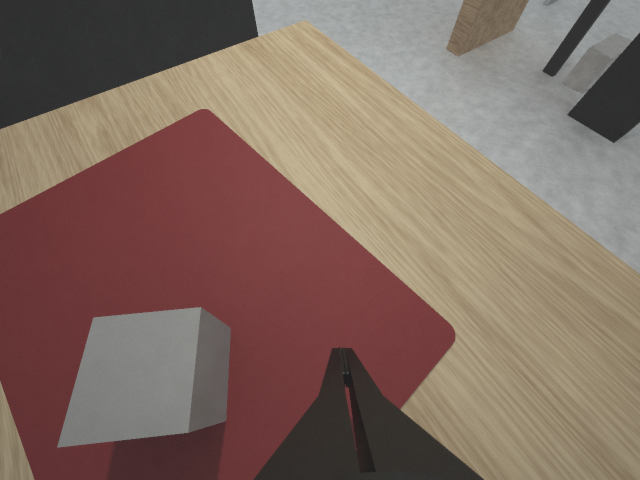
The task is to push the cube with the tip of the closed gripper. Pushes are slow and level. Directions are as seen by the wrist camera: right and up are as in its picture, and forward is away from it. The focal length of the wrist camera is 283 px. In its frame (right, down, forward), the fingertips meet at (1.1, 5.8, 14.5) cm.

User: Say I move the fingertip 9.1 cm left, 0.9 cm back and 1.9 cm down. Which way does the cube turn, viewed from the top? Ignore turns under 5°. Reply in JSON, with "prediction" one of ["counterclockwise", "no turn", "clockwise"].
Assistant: {"prediction": "clockwise"}

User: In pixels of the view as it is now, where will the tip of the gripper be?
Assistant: (153, 400)

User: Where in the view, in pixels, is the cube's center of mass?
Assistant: (164, 373)
